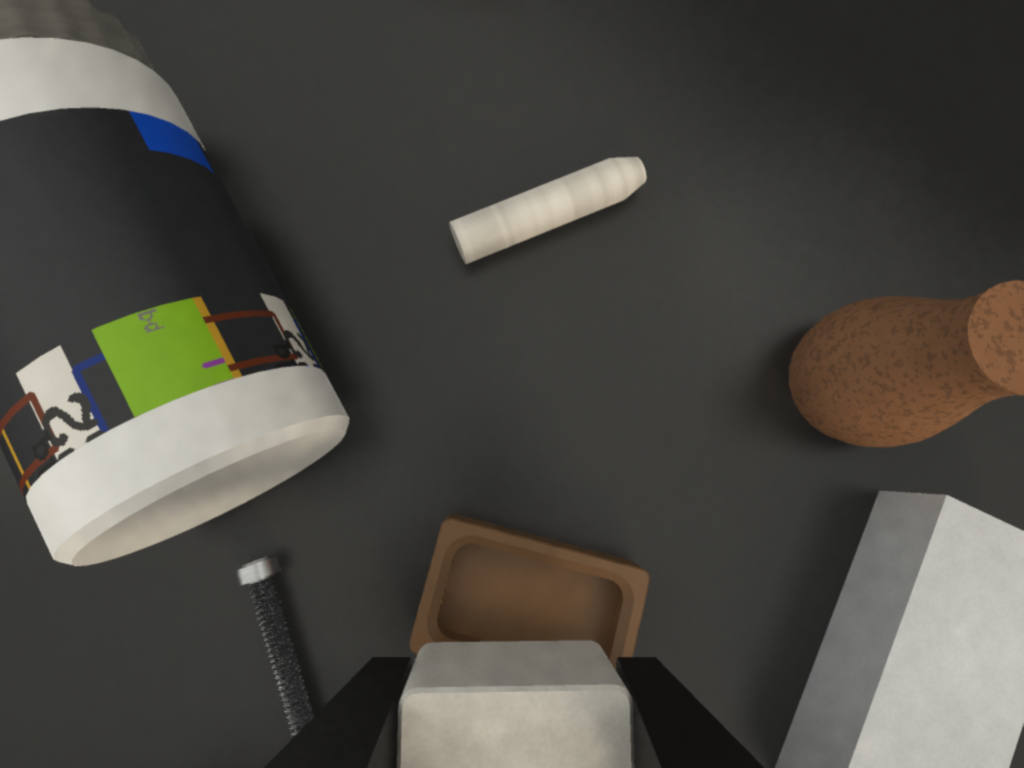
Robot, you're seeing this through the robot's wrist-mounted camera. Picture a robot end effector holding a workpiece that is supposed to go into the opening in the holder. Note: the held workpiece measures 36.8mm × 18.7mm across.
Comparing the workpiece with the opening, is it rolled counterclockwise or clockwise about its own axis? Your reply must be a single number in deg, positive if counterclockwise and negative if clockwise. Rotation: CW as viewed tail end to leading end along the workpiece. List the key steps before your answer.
Across its leading end, its midline runs from [420, 691] to [600, 688]
Matched to the opening, that would run from [423, 667] to [598, 713]
So it's rolled about 15° counterclockwise
=> 15
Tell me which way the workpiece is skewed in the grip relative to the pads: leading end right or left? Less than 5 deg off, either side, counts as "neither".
neither
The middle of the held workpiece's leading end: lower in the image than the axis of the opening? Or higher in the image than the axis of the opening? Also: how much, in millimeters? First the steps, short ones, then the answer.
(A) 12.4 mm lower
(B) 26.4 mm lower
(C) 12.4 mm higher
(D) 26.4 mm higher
Leading end at [510, 690], opening at [531, 610]
Gap along the axis ≈ 11.9 mm
Pushed straight in, it lands at [509, 671]
Its miss has a component of 59.9 px down in the image
Scale that way ≈ 4.84 px/mm
Offset = 59.9 / 4.84 = 12.4 mm
=> A
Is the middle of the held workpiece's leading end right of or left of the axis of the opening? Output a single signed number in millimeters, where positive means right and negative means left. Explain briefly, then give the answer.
Leading end at [510, 690], opening at [531, 610]
Gap along the axis ≈ 11.9 mm
Pushed straight in, it lands at [509, 671]
Its miss has a component of 22.2 px left
Scale that way ≈ 4.61 px/mm
Offset = 22.2 / 4.61 = 4.8 mm
=> -4.8
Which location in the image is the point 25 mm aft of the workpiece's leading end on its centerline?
[516, 744]
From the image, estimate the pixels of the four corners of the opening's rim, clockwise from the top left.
[457, 540], [628, 585], [606, 682], [431, 636]
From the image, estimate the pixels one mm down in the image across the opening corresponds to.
4.8
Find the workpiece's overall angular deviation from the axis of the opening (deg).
0 deg
